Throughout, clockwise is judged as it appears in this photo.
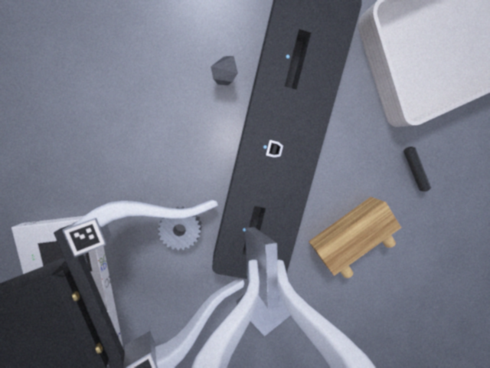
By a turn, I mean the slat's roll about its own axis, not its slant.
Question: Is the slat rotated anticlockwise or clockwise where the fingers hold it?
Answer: anticlockwise
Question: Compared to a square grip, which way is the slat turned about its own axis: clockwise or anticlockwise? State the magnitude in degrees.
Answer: 2° anticlockwise
